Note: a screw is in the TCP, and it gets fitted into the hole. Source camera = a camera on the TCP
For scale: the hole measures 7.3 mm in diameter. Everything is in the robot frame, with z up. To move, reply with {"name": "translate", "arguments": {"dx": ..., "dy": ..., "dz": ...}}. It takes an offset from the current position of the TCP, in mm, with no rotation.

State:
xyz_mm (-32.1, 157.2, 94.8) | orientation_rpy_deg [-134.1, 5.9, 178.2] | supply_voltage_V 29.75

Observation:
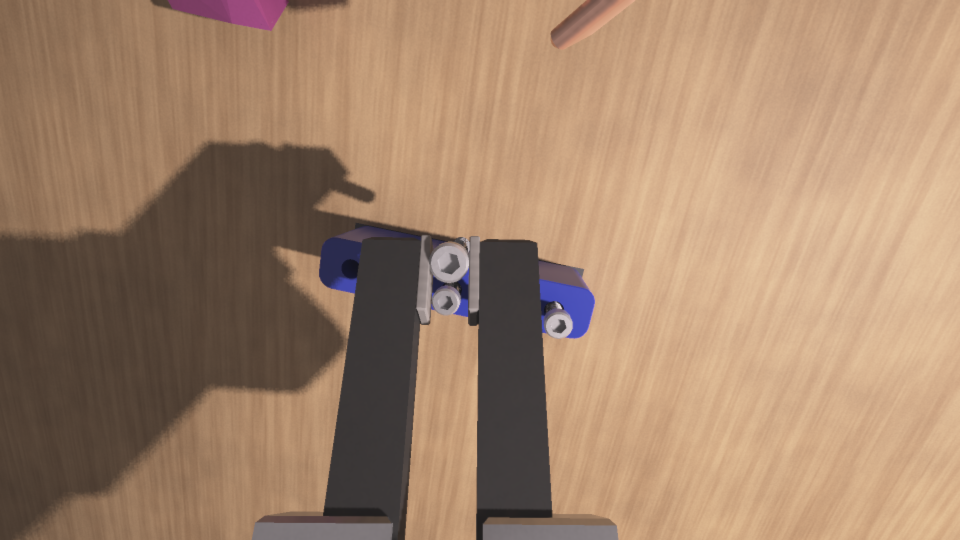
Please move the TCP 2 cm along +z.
{"name": "translate", "arguments": {"dx": 0.0, "dy": 0.0, "dz": 20.0}}
